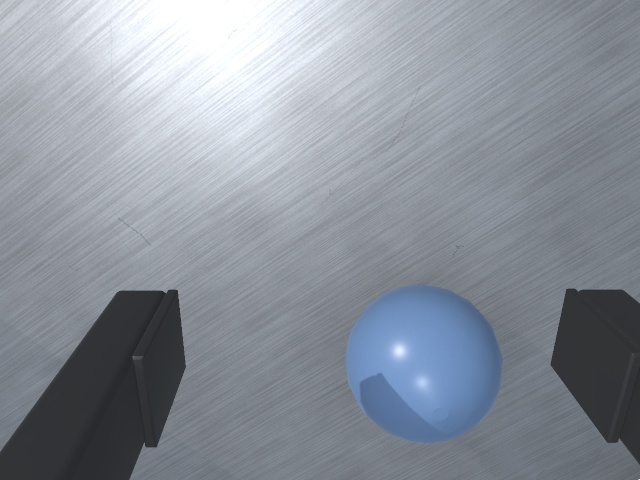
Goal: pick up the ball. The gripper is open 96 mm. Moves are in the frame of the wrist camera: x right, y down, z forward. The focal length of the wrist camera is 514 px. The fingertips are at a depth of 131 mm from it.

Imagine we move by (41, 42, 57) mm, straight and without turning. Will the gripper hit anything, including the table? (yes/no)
no

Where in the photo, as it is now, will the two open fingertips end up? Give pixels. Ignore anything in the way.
(337, 417) and (596, 415)

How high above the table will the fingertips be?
51 mm

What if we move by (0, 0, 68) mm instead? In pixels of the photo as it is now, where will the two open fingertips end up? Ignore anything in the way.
(229, 298) and (476, 297)

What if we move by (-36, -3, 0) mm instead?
(39, 316) and (415, 315)

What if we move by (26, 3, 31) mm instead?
(291, 322) and (593, 320)

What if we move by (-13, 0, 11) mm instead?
(147, 322) and (493, 320)

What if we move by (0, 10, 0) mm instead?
(182, 369) and (557, 367)

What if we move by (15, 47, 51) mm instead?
(263, 436) and (532, 433)

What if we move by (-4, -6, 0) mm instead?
(167, 304) and (542, 303)
